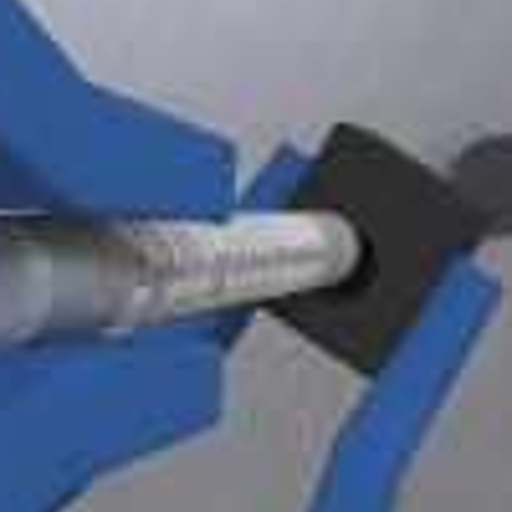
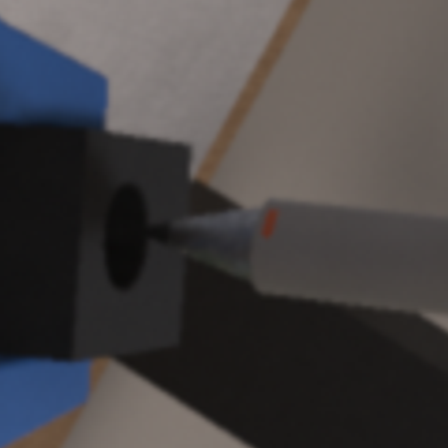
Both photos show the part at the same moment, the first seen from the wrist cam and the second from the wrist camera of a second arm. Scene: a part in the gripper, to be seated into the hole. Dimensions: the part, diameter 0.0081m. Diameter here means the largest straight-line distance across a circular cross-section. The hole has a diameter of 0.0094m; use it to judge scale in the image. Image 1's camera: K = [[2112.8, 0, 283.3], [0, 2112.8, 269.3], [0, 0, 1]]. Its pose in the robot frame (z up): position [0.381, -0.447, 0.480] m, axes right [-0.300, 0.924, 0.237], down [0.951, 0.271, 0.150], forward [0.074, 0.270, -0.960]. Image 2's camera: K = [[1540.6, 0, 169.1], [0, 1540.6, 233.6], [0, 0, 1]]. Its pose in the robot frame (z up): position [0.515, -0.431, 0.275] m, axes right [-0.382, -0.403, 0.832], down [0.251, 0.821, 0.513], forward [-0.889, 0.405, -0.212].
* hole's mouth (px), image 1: (336, 263)
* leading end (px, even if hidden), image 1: (339, 247)
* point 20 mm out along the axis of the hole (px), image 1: (299, 263)
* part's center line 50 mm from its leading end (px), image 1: (250, 256)
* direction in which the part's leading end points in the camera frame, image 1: [0.19, -0.03, 0.98]
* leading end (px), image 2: (143, 230)
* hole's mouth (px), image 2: (127, 236)
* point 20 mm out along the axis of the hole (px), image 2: (348, 253)
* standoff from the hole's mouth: 1 mm
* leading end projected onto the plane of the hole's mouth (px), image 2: (136, 230)
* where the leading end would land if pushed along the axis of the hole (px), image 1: (340, 247)
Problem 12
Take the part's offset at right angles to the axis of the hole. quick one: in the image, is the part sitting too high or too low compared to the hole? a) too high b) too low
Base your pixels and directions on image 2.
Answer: a
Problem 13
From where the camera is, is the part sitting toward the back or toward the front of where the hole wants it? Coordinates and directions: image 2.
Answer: back
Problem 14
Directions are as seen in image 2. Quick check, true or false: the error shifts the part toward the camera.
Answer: False
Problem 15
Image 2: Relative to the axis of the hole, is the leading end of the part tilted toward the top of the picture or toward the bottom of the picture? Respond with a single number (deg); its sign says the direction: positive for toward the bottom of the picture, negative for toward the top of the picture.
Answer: -2
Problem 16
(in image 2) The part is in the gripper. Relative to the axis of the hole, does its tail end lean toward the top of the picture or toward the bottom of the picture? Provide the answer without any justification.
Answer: down
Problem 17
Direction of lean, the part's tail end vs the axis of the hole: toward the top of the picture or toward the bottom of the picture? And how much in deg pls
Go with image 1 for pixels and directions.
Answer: down, 1 degree
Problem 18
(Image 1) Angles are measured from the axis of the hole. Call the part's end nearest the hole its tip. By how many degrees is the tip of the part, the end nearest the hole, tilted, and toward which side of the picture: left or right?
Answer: 2° to the left
